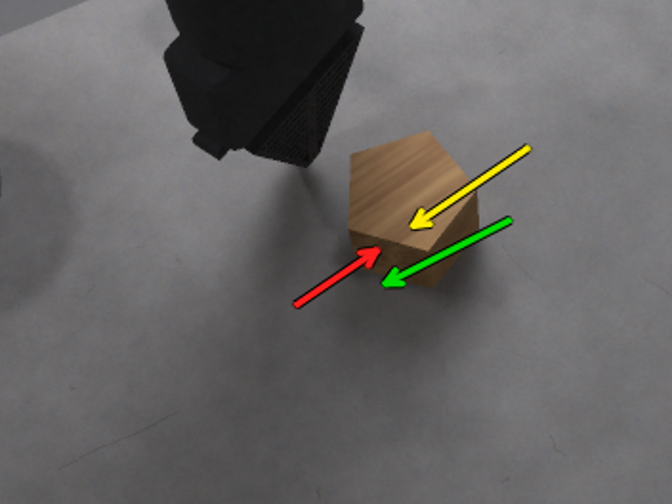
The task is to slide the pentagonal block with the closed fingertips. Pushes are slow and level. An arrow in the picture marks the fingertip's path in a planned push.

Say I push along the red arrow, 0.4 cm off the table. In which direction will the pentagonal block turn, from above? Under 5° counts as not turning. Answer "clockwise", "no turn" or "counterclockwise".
no turn
